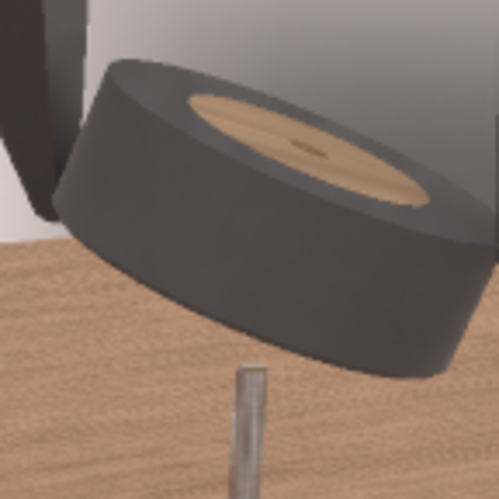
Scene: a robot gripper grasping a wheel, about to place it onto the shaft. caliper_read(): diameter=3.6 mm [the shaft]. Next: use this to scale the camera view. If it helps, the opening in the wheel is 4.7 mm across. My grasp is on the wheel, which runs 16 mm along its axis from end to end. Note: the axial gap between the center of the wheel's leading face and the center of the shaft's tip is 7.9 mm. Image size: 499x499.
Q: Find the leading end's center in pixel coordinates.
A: (248, 285)
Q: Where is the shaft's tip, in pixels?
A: (252, 365)
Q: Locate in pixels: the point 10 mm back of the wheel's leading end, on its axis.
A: (285, 202)
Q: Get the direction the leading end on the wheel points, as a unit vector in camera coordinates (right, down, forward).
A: [-0.36, 0.86, 0.36]
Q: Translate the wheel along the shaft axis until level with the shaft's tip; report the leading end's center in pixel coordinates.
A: (244, 356)
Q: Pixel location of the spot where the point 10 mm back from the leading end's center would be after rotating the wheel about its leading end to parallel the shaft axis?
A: (255, 195)
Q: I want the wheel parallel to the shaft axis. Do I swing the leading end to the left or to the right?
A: right
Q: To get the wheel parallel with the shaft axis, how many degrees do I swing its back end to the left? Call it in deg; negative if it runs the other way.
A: 19.6
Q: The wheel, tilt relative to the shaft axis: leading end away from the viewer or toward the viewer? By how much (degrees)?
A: 2.9° away
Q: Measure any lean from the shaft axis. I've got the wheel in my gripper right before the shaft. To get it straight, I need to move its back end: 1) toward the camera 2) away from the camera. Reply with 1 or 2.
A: 2
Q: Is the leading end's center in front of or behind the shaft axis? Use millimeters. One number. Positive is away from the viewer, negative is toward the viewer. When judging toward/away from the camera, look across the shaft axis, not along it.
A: 5
